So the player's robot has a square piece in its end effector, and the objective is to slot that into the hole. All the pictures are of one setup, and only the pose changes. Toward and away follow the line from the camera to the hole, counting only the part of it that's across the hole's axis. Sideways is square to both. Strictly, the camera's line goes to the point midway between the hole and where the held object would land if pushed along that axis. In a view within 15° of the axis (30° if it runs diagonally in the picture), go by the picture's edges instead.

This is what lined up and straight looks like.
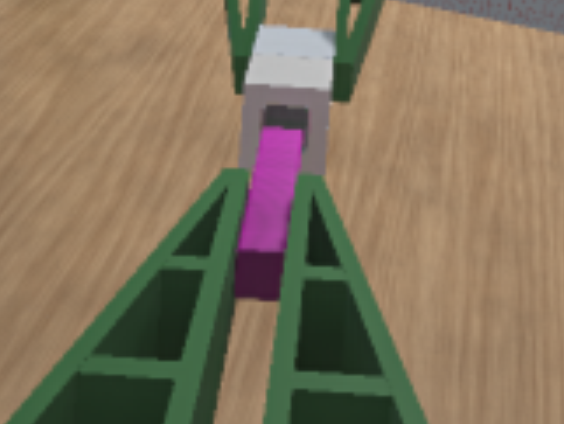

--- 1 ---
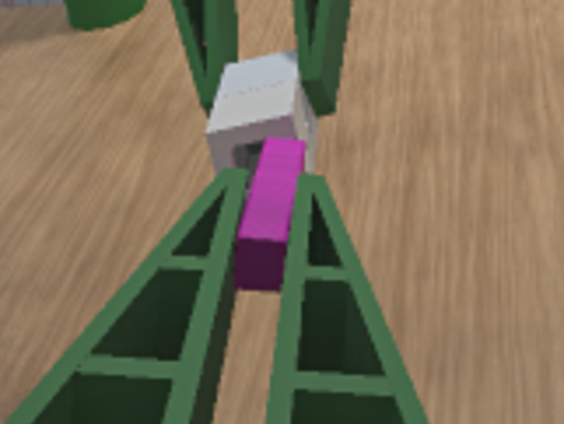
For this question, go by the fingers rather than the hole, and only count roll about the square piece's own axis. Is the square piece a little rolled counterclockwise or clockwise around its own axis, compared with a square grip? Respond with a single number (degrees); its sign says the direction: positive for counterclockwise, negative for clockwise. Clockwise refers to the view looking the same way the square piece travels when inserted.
0
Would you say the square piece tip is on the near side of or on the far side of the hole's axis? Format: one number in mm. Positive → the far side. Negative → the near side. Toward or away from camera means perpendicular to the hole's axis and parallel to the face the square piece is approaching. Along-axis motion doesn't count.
-4.0
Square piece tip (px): (284, 159)

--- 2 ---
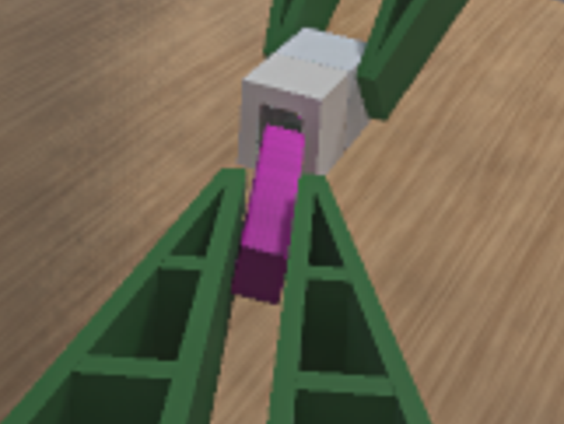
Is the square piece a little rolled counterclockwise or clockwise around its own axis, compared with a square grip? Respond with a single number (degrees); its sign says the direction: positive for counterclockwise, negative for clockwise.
-10
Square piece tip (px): (281, 148)

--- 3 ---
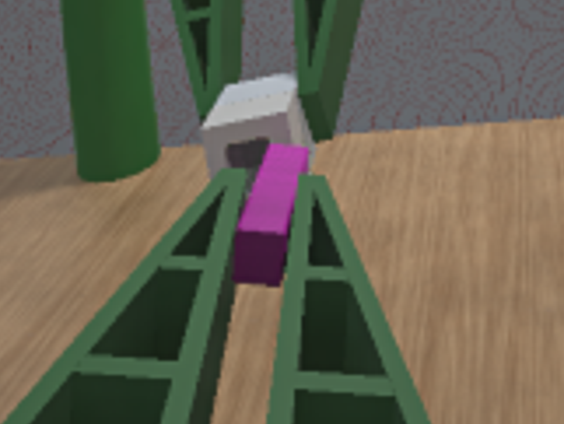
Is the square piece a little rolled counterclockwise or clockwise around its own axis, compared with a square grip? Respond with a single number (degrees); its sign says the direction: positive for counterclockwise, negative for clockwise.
0
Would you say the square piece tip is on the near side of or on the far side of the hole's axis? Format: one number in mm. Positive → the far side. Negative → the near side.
-3.8
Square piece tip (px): (287, 166)

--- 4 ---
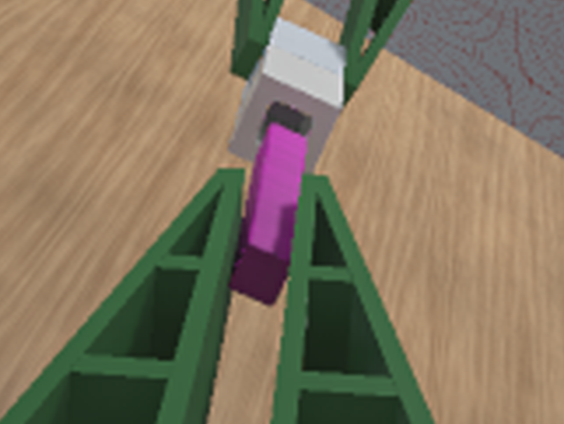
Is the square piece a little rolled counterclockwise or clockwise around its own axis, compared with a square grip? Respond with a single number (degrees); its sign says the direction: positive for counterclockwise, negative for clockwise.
-20
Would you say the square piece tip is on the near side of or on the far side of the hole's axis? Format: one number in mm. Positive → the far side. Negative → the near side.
0.0
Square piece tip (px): (281, 148)

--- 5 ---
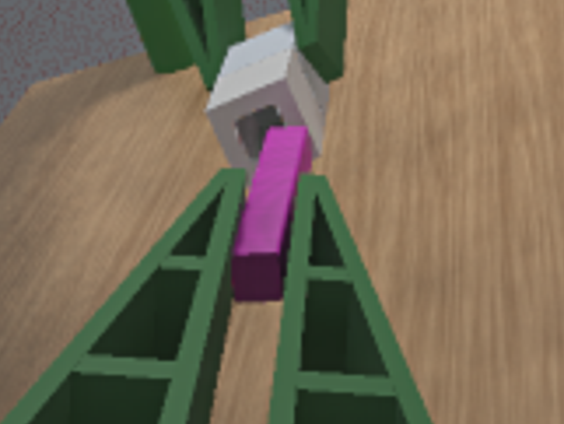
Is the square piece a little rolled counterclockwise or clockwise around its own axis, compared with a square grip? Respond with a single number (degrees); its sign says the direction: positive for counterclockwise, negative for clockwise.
11
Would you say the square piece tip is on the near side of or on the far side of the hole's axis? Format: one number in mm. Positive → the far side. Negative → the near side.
-1.7
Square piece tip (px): (290, 146)

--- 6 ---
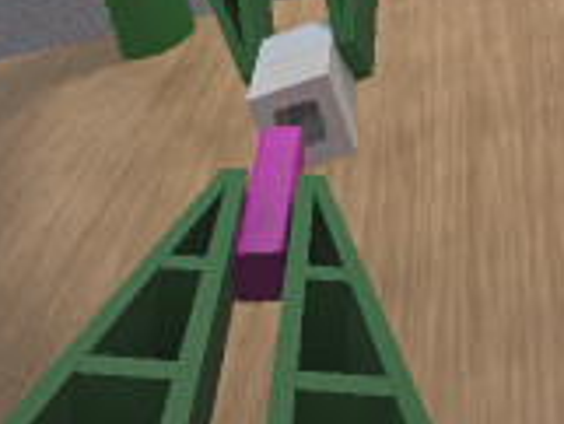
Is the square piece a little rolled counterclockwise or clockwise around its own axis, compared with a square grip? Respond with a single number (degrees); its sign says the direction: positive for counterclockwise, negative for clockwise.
8
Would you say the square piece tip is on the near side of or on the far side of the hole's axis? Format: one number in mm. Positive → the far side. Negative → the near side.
-0.7
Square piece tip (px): (283, 146)

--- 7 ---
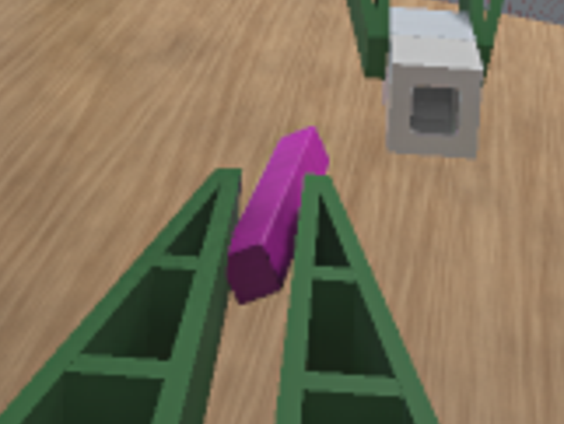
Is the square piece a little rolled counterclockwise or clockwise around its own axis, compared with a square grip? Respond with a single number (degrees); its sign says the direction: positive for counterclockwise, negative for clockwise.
29
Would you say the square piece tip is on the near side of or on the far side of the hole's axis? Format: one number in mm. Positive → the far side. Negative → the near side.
6.7
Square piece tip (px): (304, 150)
